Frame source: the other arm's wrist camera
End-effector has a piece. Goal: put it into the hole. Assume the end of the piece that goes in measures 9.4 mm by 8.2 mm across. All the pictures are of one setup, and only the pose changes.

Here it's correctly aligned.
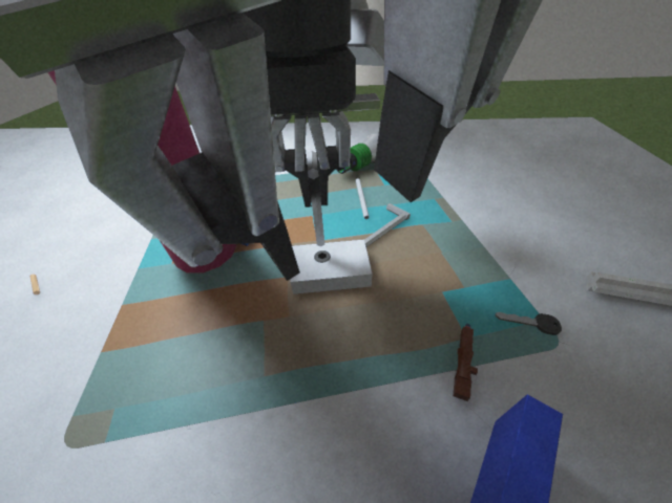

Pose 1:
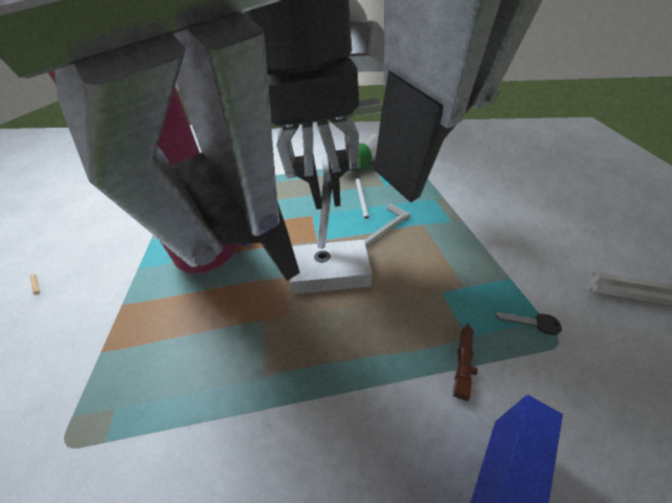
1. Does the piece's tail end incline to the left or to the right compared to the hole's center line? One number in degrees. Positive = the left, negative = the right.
-9

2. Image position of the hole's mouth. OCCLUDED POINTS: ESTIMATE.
(322, 255)

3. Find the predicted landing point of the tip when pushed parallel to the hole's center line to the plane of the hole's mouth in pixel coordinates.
(321, 252)

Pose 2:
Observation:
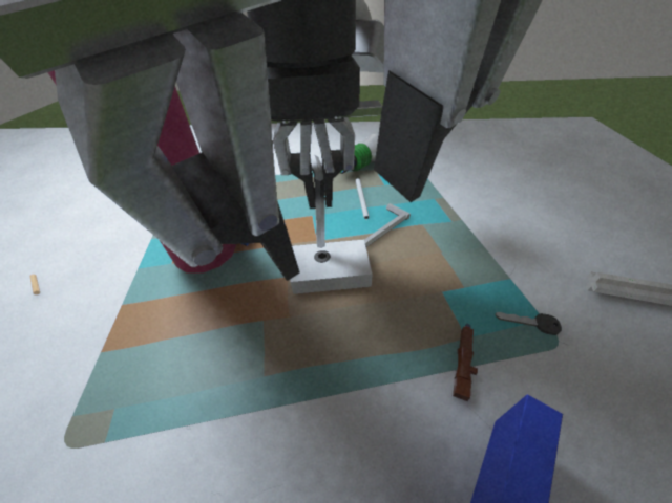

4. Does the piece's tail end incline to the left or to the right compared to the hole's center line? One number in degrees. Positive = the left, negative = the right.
-4

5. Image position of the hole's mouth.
(322, 255)

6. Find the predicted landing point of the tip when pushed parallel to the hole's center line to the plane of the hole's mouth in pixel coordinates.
(321, 253)

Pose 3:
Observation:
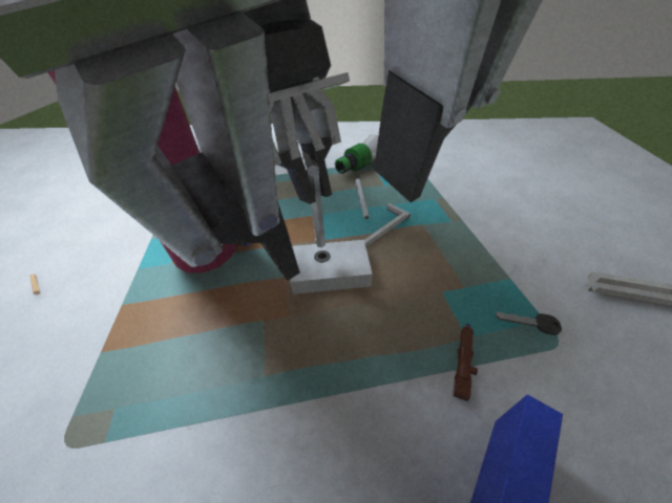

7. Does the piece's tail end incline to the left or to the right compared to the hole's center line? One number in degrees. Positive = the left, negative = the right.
0

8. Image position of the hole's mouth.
(322, 255)

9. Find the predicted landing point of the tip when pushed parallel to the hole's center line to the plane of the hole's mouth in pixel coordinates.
(323, 264)

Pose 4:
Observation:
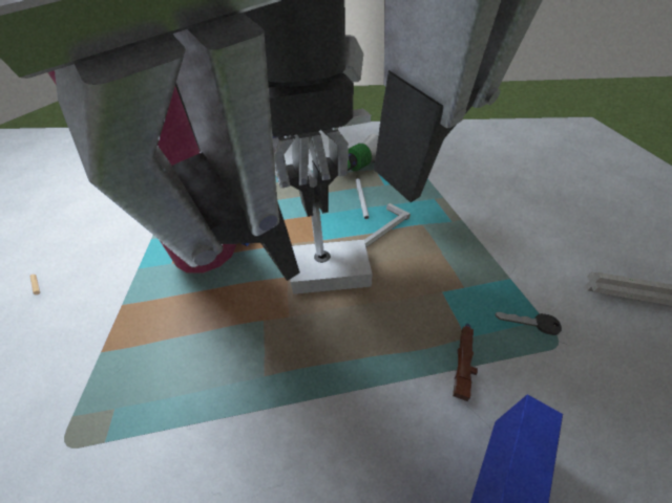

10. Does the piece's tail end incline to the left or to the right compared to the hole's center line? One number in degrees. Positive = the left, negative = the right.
0

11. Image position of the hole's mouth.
(322, 255)

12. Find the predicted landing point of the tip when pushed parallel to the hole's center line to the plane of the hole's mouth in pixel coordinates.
(320, 254)

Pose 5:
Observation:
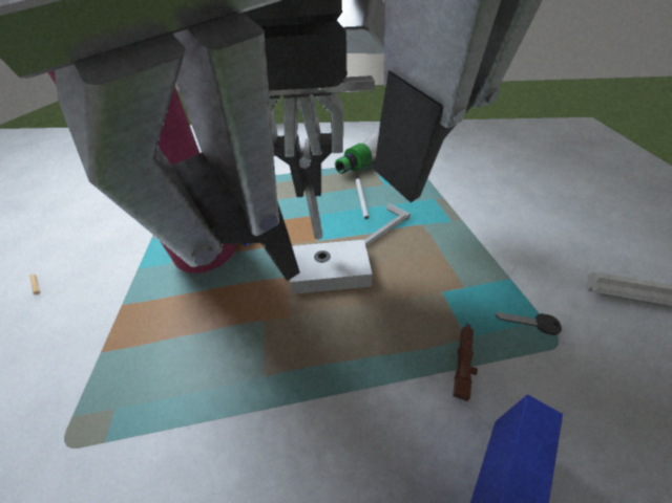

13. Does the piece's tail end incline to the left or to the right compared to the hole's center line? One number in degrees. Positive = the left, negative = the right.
+3

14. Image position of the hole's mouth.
(322, 255)

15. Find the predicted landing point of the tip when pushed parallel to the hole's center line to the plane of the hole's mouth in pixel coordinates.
(321, 257)

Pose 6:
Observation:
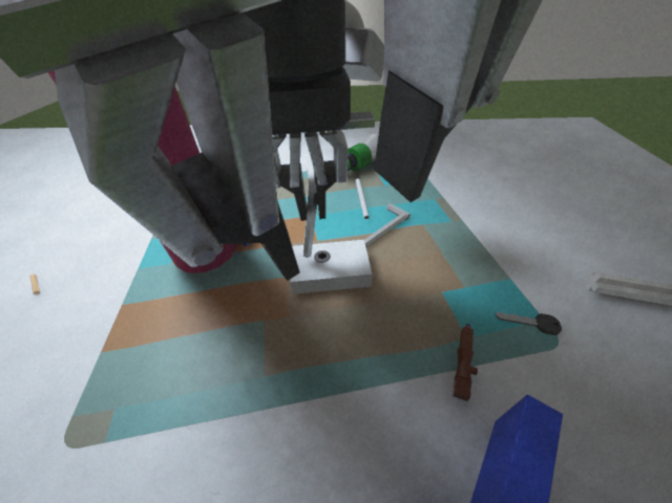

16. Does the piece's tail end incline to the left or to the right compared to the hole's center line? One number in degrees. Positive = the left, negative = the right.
-11

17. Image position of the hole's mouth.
(322, 255)

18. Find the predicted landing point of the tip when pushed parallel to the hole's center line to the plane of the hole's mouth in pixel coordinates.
(307, 260)

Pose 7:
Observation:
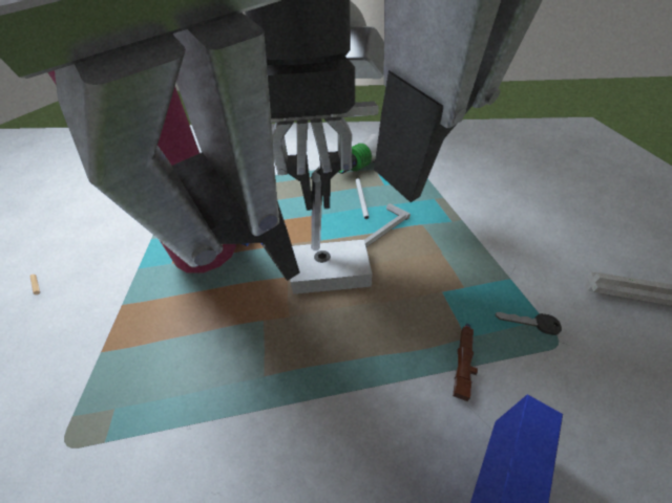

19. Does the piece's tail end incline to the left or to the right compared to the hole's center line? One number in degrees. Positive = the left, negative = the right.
-7

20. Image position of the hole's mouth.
(322, 255)

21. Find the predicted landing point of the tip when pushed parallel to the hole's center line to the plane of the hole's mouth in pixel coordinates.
(316, 255)
